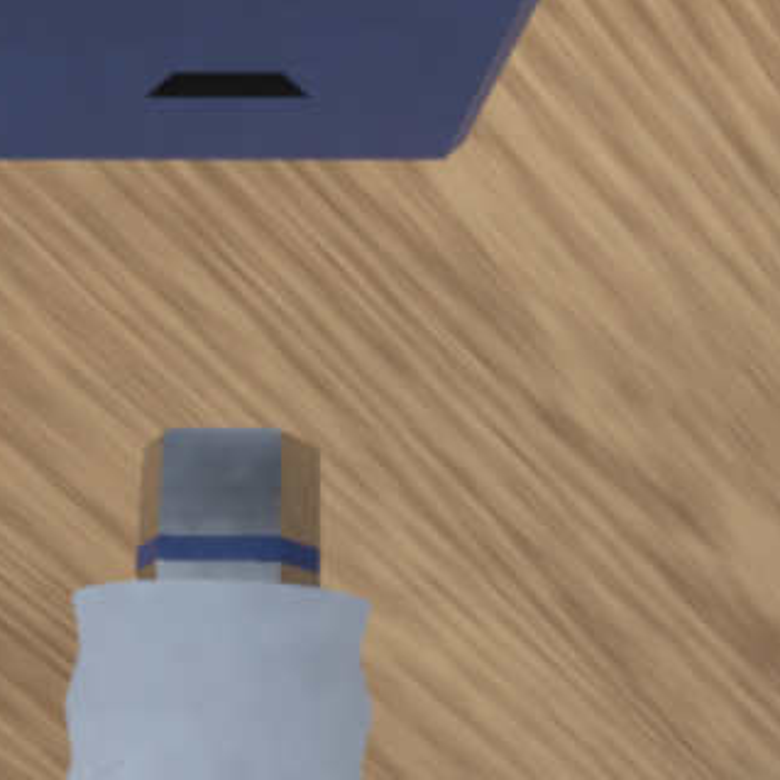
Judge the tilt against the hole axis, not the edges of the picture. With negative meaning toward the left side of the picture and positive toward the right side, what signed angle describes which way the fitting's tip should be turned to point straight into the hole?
-2°

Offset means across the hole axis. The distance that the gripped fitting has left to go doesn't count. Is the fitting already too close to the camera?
Yes

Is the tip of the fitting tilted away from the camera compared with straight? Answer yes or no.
yes

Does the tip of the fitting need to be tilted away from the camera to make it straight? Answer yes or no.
no

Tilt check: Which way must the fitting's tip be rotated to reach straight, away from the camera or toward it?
The tip must be rotated 7° toward the camera.
